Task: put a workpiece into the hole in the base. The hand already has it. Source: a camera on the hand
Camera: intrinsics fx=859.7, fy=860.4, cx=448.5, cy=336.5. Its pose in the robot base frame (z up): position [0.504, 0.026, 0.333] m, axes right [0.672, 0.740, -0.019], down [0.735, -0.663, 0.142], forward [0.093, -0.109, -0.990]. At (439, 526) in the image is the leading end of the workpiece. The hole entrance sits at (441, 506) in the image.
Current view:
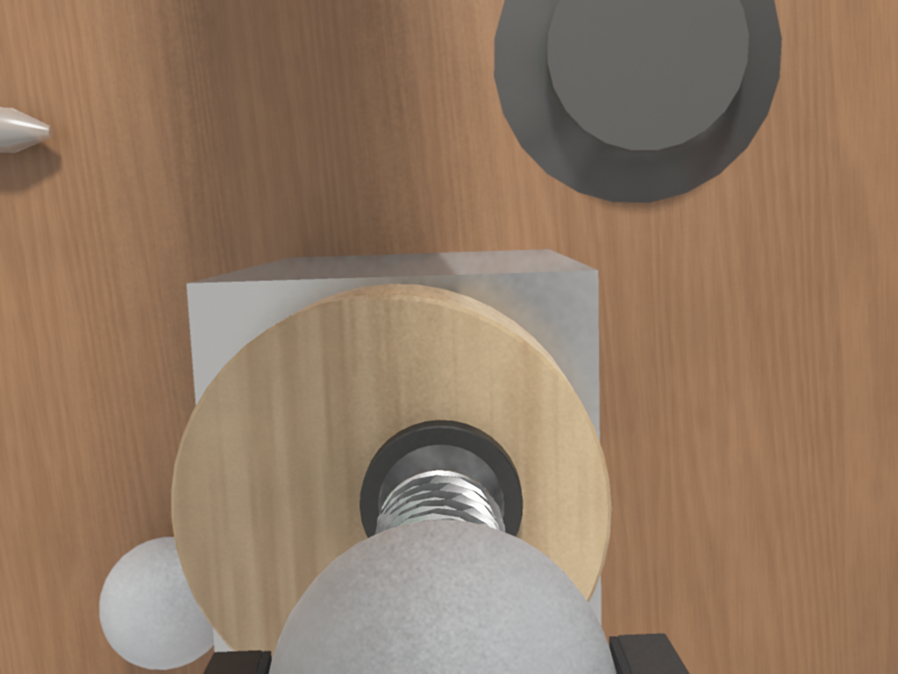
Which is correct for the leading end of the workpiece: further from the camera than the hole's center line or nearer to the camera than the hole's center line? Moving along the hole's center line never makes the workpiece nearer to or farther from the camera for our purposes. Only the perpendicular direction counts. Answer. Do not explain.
Further

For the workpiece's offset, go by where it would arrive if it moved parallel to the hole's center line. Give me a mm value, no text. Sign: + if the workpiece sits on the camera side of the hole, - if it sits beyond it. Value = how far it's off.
-1.2

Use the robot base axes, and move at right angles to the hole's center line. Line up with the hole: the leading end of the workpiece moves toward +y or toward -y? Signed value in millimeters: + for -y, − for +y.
-0.9

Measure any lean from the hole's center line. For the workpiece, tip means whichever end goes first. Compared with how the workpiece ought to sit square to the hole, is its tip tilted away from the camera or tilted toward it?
Toward it

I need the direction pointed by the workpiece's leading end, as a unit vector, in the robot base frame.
[-0.08, 0.02, -1.00]

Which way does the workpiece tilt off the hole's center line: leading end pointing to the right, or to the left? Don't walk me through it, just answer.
Left

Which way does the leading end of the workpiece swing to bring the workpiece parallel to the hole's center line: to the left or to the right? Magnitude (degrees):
Right, 2.4°

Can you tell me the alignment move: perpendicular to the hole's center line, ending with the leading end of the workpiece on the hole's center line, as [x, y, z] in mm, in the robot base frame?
[-0.9, 0.9, 0.0]

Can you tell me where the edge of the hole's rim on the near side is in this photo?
(446, 445)

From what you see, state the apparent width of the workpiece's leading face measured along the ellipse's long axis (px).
116 px

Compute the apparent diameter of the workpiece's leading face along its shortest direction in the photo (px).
107 px

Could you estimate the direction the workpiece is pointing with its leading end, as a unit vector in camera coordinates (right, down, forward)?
[-0.02, -0.21, 0.98]

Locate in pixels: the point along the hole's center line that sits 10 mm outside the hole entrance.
(439, 522)

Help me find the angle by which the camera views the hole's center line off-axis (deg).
19.4°

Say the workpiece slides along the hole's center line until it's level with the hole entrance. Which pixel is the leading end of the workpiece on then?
(441, 511)

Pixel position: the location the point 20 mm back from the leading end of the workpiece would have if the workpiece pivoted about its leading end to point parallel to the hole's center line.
(436, 566)
